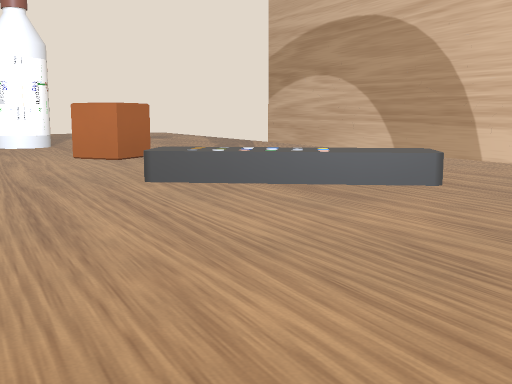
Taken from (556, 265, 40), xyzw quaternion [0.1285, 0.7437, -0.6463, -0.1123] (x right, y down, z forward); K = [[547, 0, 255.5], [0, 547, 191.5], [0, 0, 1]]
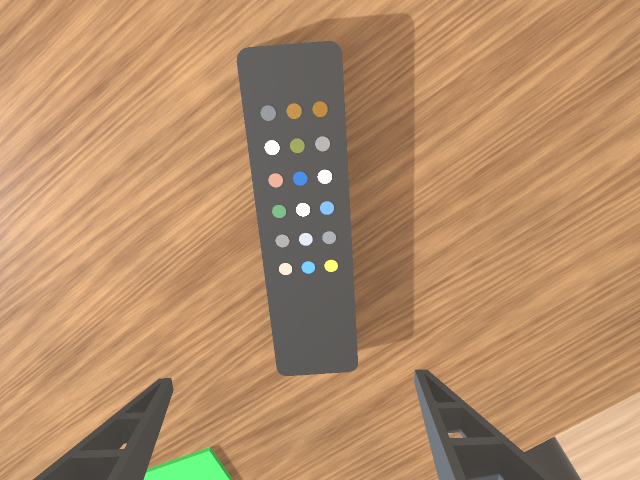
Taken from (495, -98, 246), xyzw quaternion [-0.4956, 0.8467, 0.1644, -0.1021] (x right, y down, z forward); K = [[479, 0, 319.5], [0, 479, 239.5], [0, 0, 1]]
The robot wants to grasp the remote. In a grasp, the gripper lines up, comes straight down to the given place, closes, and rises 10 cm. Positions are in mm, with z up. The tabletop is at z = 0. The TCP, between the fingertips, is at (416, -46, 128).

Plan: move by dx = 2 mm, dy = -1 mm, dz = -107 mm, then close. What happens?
The fingers miss it, and close on air.
